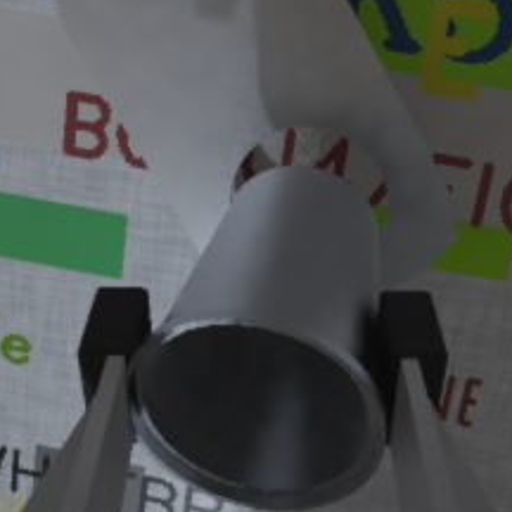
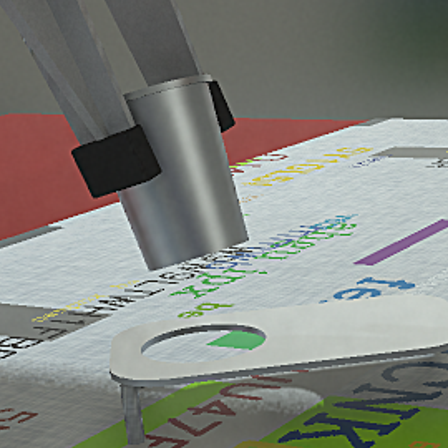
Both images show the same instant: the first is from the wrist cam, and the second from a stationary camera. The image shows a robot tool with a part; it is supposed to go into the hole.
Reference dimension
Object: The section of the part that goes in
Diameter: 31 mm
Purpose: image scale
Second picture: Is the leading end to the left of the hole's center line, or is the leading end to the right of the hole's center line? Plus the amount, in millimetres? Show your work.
Leading end at (199, 255), hole at (203, 342)
Gap along the axis ≈ 27.9 mm
Pushed straight in, it lands at (209, 344)
Its miss has a component of 5.9 px to the right
Scale that way ≈ 3.32 px/mm
Offset = 5.9 / 3.32 = 1.8 mm
Answer: Right, 1.8 mm
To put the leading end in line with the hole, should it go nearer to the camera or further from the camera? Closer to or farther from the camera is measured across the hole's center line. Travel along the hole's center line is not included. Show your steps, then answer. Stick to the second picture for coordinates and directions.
The second picture: leading end at (199, 255), hole at (203, 342)
The first picture: leading end at (302, 231), hole at (308, 204)
Let g be the gap along the axis, d the offset away from the second picture's camera, and s the offset to the right in the second picture
s ≈ 1.8 mm
In the second picture it looks 26.0 mm out along the axis: 0.96 g + 0.29 d = 26.0
In the first picture it looks 0.4 mm across the axis (right is positive): -0.72 d - 0.69 s = 0.4
Solving: g = 27.8 mm, d = -2.3 mm
Answer: Further
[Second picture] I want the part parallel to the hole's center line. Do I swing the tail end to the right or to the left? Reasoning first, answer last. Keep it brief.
Leading end at (199, 255)
30 mm back along its center line: (166, 158)
If it were straight, that would be at (187, 155)
The difference has a component of 21.0 px to the left
At about 3.47 px/mm, that's 21.0 / 3.47 = 6.1 mm
Its tail end leans asin(6.1 / 30) = 12° that way, so its leading end points to the right
Answer: Right
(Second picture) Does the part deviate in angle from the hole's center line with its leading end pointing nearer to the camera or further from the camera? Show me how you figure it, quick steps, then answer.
If it were straight, the part would be seen about 77° from end-on
It's seen about 88° from end-on
Its tail end leans 88 - 77 = 11° further from the camera, so its leading end points nearer to the camera
Answer: Nearer
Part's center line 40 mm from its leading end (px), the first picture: (262, 375)
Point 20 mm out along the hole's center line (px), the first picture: (300, 231)
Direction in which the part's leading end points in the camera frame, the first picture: [0.19, -0.49, 0.85]
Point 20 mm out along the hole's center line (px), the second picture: (196, 279)
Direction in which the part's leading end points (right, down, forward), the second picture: [0.29, 0.94, 0.16]
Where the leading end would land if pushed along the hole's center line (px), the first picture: (312, 193)
